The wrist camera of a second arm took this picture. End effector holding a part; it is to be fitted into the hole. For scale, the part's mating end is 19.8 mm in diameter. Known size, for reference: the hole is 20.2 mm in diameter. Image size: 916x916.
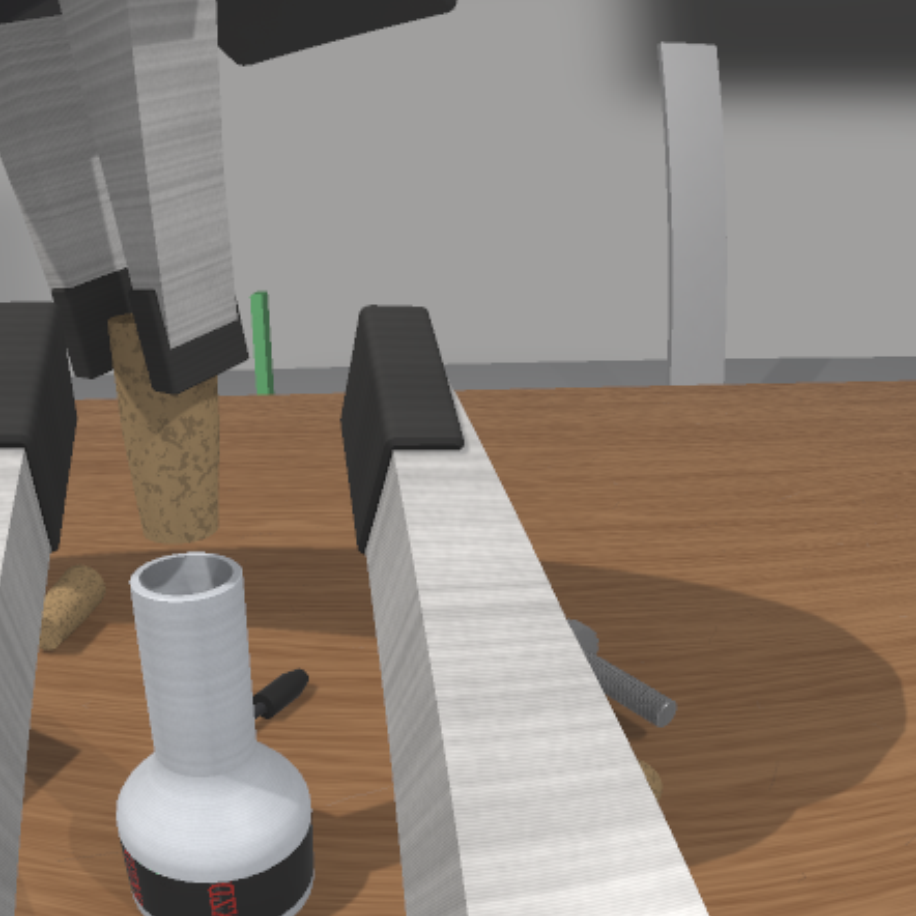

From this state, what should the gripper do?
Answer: It's lined up and straight, so slide it straight in.
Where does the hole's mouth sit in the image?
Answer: (185, 574)
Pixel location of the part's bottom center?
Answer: (180, 529)
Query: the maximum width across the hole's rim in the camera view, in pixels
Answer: 94
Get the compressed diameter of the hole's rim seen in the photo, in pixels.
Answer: 39
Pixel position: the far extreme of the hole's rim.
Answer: (183, 555)
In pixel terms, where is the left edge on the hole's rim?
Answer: (139, 578)
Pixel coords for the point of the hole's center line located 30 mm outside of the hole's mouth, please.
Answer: (172, 439)
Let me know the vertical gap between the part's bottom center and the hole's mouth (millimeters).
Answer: 10
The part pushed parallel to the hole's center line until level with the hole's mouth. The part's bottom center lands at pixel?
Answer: (185, 574)
